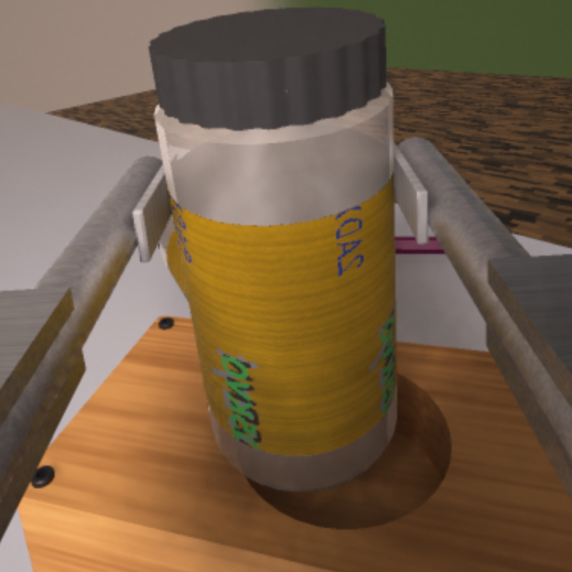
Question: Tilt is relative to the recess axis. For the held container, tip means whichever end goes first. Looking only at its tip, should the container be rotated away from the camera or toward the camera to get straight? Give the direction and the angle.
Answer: Toward the camera, 7.4°
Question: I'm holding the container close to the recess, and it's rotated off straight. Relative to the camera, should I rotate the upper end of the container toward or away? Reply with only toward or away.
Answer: away
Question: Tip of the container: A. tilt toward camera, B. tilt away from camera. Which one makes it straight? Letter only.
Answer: A
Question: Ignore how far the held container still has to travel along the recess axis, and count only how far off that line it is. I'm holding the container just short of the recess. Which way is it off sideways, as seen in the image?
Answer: Left.
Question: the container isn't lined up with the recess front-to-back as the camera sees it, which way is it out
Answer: back, away from the camera
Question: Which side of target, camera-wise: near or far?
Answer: Far.
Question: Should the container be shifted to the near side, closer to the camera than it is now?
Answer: Yes
